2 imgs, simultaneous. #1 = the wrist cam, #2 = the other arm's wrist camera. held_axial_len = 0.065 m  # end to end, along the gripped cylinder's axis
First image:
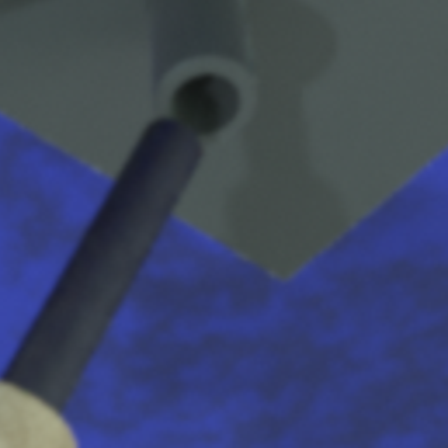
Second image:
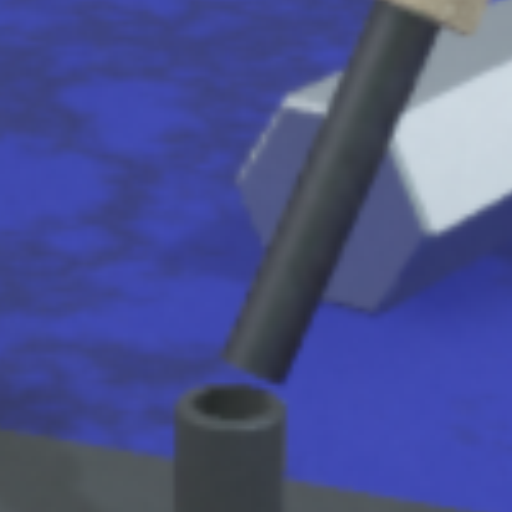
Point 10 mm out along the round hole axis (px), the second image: (233, 306)
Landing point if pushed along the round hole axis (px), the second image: (251, 386)
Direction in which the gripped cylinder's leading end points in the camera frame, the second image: [-0.42, 0.88, 0.22]
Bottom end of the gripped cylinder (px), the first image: (172, 144)
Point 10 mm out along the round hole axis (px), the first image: (211, 170)
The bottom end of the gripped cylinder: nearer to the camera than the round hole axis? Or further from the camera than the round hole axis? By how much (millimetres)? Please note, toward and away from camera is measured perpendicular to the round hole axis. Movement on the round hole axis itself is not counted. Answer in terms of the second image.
Further, 4 mm
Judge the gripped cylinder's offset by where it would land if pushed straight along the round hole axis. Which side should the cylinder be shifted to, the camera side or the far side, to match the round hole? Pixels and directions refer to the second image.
The camera side, 4 mm.
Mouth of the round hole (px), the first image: (204, 105)
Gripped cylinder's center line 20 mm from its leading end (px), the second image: (334, 181)
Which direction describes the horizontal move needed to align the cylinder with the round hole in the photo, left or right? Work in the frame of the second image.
Left
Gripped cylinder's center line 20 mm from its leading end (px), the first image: (94, 283)
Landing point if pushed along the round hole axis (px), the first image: (172, 134)
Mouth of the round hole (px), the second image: (231, 403)
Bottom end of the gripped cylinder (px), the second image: (251, 370)
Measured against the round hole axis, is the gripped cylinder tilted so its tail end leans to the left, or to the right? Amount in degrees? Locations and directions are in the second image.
Right, 22°
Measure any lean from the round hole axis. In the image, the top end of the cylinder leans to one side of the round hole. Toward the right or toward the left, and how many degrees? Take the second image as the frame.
Toward the right, 22°
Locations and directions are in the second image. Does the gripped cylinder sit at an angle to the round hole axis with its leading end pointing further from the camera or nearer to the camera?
Nearer
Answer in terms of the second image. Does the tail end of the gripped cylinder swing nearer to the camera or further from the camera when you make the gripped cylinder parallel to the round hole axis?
Nearer
